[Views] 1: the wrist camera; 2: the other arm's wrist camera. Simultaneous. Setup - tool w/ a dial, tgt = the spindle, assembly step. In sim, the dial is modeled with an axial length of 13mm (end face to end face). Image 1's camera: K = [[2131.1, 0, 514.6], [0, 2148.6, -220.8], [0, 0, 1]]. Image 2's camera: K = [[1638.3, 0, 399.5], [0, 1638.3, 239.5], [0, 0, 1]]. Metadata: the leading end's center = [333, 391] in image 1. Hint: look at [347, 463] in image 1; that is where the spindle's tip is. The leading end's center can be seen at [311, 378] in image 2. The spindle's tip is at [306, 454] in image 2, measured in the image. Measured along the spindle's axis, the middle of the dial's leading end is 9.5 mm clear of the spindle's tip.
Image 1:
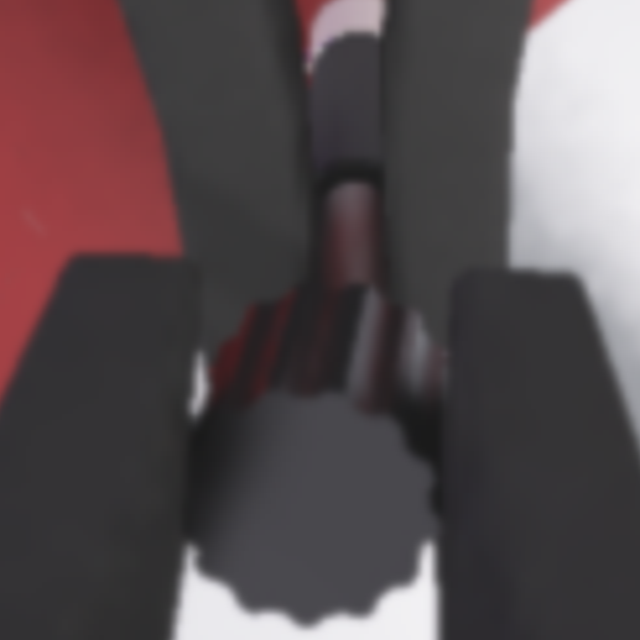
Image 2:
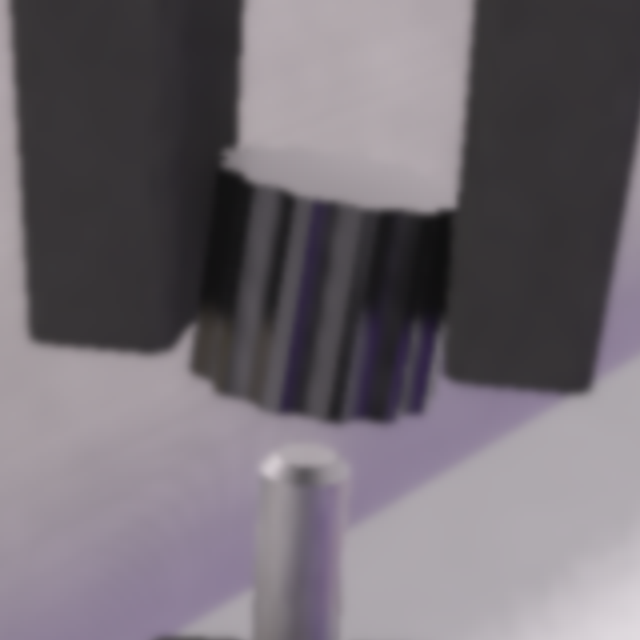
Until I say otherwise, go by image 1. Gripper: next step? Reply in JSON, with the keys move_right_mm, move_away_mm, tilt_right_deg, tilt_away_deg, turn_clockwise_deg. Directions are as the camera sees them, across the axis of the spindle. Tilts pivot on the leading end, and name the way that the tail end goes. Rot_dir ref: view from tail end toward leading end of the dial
{"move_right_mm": 1.1, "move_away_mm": 10.9, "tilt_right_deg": 6, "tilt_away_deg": -1, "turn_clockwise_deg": 0}

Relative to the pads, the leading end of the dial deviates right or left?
right
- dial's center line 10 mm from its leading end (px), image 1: [312, 479]
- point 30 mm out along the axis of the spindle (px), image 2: [332, 31]
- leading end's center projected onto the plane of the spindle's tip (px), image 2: [303, 518]
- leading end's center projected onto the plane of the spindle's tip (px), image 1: [337, 319]
